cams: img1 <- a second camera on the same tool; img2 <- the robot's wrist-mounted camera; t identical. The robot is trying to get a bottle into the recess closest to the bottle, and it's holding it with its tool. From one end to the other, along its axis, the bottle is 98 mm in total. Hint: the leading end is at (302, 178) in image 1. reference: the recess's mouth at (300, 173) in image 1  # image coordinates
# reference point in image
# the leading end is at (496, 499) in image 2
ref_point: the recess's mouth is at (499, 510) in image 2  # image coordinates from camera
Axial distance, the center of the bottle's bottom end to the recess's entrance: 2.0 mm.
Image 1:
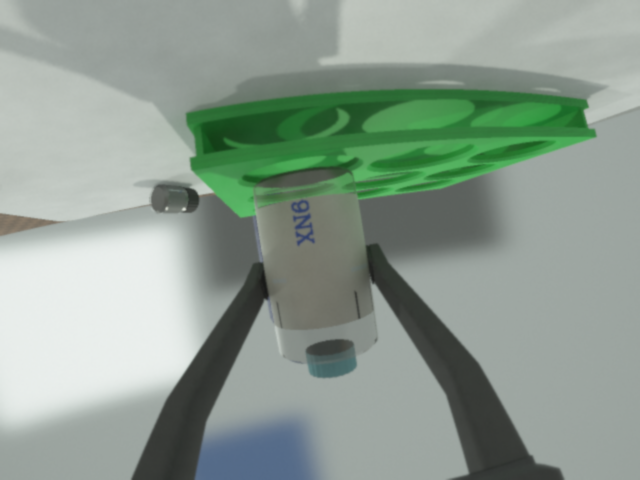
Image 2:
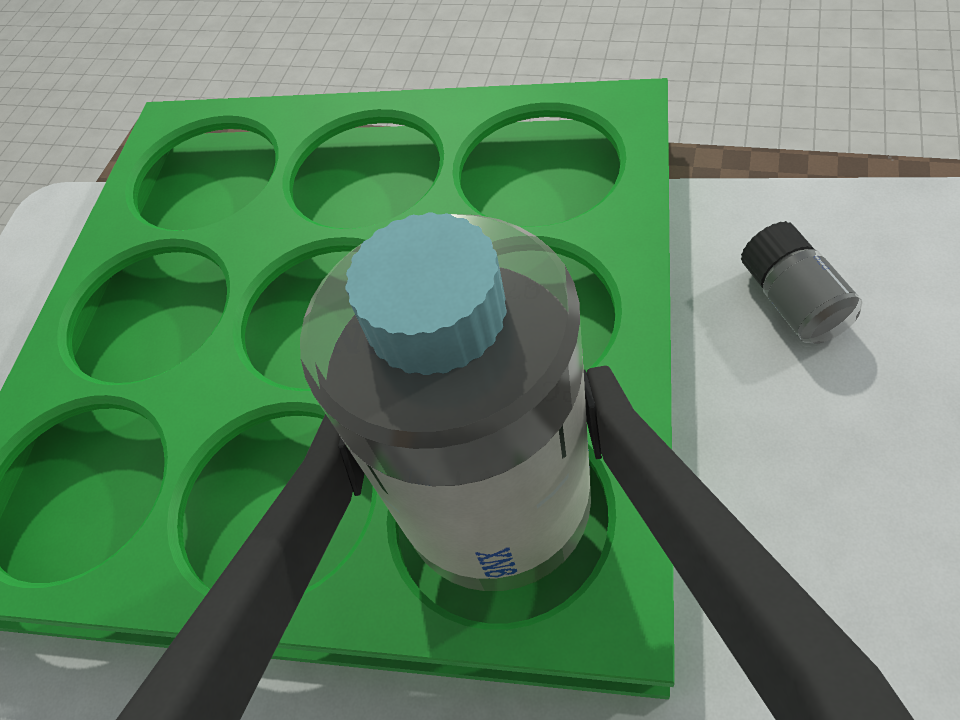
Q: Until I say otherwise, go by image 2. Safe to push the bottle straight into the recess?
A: Yes. It's lined up and straight, so slide it straight in.
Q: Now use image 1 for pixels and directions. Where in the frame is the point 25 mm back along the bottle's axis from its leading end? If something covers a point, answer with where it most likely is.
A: (310, 228)
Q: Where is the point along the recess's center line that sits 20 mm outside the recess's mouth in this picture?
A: (307, 213)
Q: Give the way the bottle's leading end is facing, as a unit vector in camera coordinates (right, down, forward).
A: [-0.16, -0.99, -0.01]
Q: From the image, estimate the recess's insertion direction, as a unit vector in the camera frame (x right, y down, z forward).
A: [-0.16, -0.99, -0.01]
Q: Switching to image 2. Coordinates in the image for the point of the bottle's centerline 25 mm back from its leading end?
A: (483, 459)
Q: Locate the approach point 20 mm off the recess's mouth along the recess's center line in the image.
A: (488, 481)
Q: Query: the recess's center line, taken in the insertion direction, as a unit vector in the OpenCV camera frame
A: [0.15, 0.53, 0.84]
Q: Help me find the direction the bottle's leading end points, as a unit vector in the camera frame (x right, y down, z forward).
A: [0.14, 0.53, 0.84]
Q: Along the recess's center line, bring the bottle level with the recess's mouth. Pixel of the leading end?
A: (497, 501)
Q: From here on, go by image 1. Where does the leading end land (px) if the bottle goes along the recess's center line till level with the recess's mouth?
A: (301, 174)
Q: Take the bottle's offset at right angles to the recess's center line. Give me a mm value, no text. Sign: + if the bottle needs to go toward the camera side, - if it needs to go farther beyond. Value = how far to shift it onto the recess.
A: 2.6
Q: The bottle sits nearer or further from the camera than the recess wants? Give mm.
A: Further, 2.6 mm.
